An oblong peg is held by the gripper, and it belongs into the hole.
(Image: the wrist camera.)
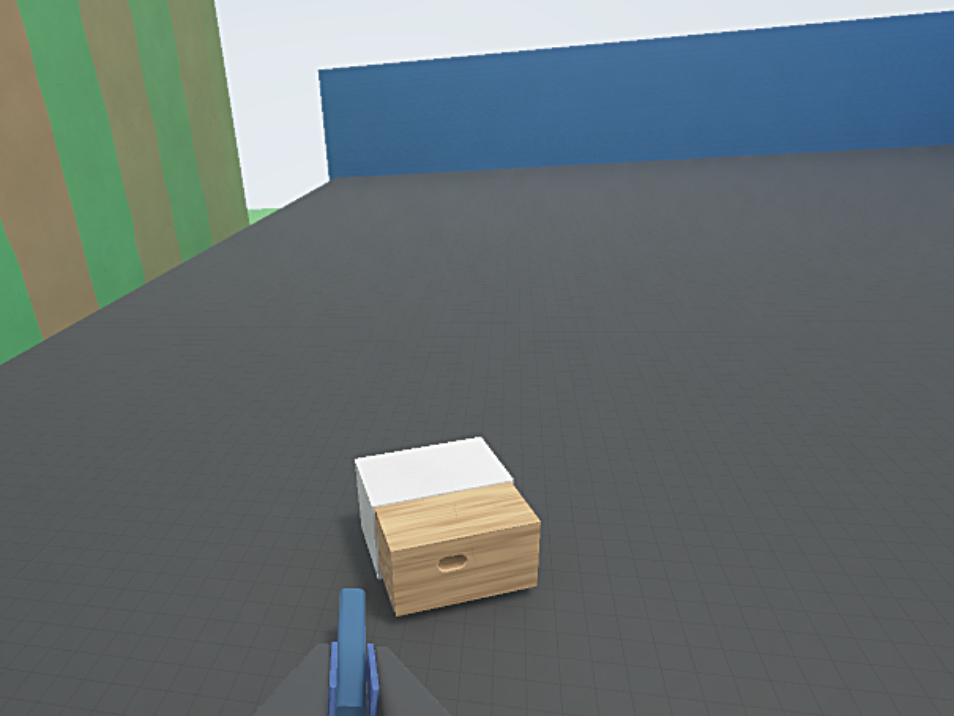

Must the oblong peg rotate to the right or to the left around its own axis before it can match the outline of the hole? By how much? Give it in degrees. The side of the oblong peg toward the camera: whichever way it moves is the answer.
Left, 9.1 degrees
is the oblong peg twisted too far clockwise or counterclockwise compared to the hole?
clockwise
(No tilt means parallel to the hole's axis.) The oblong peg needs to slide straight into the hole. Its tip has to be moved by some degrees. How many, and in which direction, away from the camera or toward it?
7.4 degrees, toward the camera.
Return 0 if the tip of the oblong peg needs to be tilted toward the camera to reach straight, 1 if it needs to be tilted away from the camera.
0
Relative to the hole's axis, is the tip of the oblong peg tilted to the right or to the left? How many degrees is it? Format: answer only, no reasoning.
Right, 9.2 degrees
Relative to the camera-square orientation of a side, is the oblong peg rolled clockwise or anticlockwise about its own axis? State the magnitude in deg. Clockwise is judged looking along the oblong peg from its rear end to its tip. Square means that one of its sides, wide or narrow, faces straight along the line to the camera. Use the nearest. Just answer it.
Clockwise, 2.9 degrees
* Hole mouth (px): (452, 563)
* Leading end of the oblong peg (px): (352, 593)
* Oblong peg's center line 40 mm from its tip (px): (350, 709)
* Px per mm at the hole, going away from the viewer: 2.6
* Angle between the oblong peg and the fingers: 23.3 degrees
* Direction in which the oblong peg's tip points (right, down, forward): [-0.01, -0.36, 0.93]
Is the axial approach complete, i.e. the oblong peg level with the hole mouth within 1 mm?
Yes
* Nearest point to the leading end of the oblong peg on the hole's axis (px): (453, 564)
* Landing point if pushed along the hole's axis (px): (351, 591)
